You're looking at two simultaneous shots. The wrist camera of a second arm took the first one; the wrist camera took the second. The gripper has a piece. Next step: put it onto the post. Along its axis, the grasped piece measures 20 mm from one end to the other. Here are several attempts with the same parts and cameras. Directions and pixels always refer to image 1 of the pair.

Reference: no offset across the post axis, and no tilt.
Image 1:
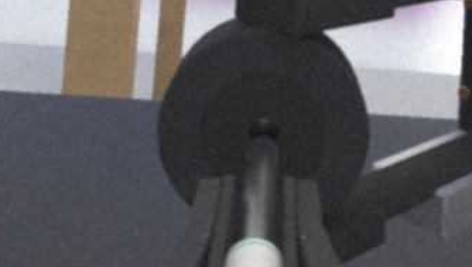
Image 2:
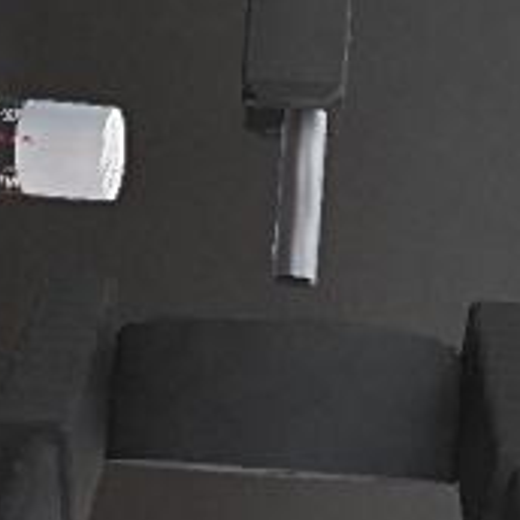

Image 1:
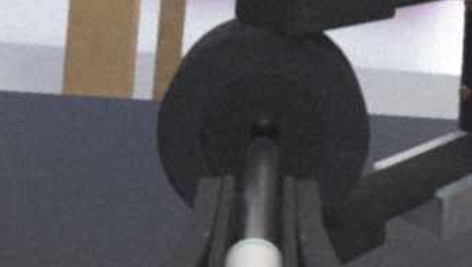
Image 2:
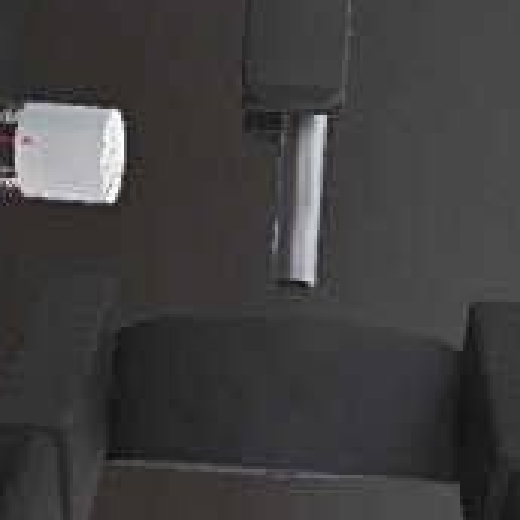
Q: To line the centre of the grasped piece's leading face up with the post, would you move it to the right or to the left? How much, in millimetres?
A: 0.0 mm

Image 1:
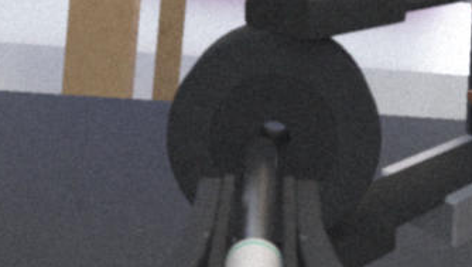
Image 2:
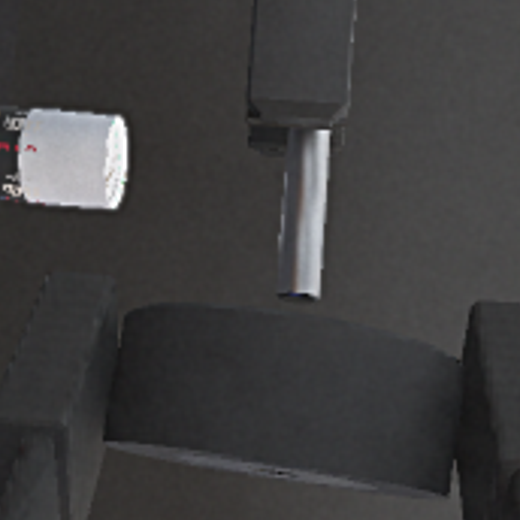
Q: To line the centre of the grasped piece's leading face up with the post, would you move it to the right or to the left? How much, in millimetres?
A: 2.5 mm left

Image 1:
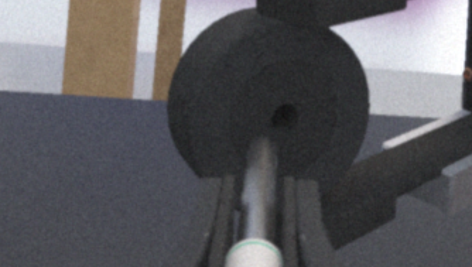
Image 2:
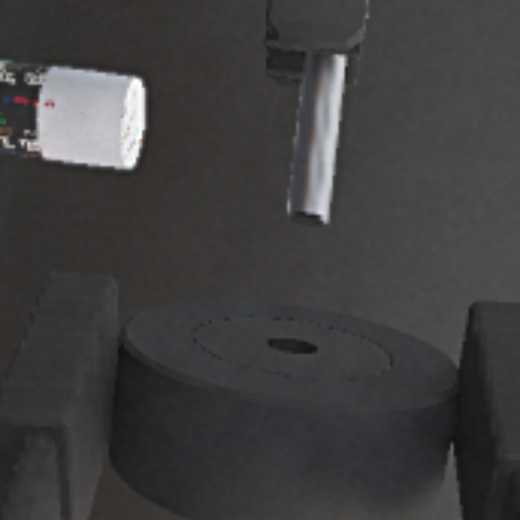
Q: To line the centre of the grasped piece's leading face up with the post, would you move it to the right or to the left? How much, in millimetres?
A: 5.4 mm left

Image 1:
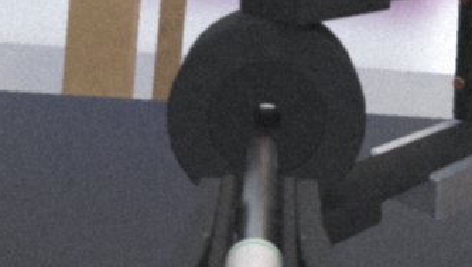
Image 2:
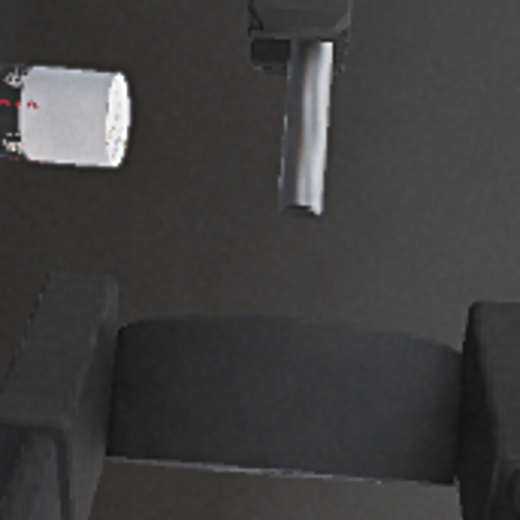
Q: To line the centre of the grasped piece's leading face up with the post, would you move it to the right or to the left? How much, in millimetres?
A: 0.5 mm left

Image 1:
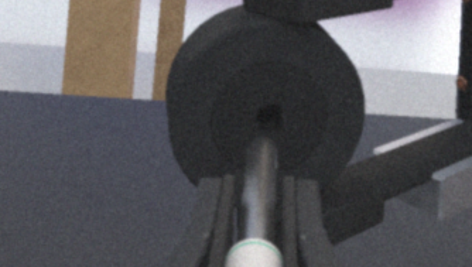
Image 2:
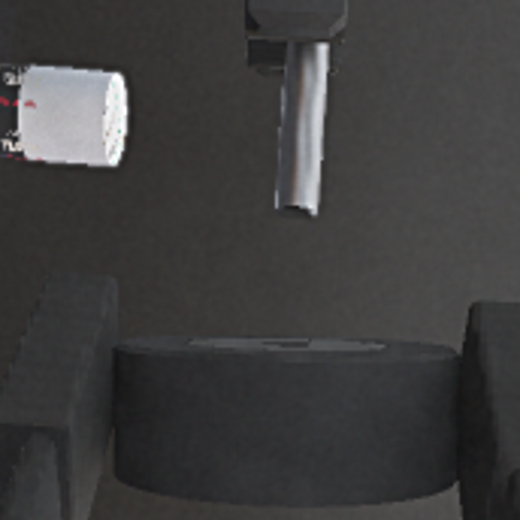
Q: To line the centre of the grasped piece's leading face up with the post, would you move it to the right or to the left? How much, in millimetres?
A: 1.4 mm left
